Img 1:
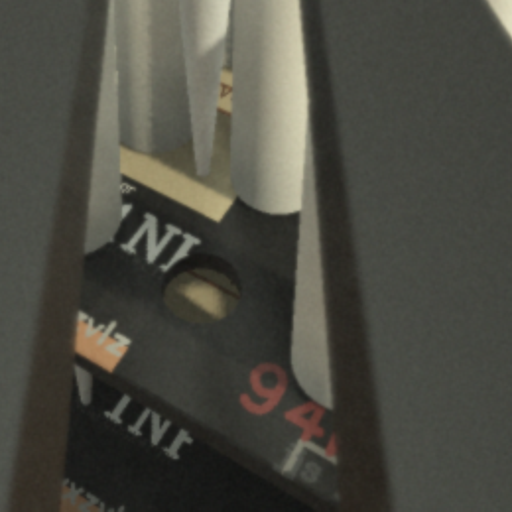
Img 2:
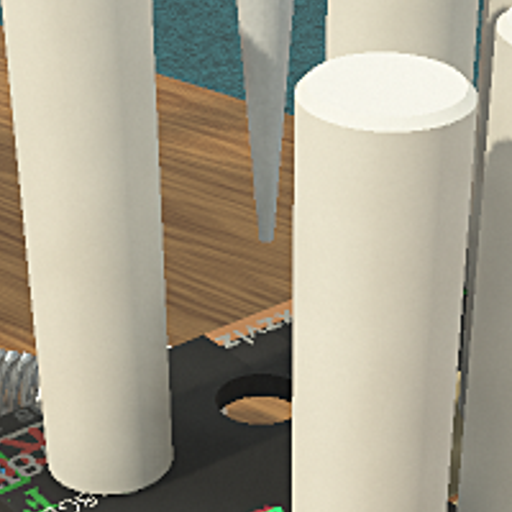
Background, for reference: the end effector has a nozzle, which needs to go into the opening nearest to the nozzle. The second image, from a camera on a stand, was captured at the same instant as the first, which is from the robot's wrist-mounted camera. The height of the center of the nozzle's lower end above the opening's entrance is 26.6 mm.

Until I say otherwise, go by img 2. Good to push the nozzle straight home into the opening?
Yes. It's lined up and straight, so slide it straight in.
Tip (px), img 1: (202, 171)
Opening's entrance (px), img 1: (201, 287)
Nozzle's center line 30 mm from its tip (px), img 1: (204, 27)
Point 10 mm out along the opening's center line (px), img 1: (201, 247)
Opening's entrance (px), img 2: (261, 398)
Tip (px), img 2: (266, 238)
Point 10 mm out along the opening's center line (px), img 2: (260, 340)
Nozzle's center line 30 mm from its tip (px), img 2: (265, 28)
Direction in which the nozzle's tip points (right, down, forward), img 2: [-0.02, 0.81, 0.59]
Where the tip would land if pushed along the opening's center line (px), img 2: (266, 399)
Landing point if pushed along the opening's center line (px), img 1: (202, 282)
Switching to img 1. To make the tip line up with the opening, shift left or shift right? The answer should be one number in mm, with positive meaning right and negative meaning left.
-0.1
